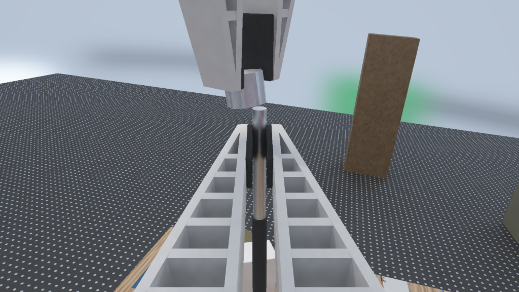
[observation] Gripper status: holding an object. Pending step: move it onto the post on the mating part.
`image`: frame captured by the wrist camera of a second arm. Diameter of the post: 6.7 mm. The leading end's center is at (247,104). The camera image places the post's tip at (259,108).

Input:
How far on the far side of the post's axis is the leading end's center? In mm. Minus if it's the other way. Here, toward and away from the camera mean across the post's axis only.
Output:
-7.0

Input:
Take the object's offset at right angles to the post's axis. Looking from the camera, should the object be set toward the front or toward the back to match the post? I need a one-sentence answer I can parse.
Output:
It should be set toward the back.

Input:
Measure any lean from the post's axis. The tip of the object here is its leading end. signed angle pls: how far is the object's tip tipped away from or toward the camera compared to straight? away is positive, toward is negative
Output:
-4°

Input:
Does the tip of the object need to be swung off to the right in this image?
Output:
No.

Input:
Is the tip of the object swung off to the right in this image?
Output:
Yes.
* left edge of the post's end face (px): (252,108)
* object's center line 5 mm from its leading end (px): (245,93)
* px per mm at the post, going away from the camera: 0.6
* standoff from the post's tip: 4.1 mm
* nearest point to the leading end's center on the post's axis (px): (259,100)
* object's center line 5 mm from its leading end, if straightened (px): (246,93)
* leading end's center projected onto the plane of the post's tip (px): (247,112)
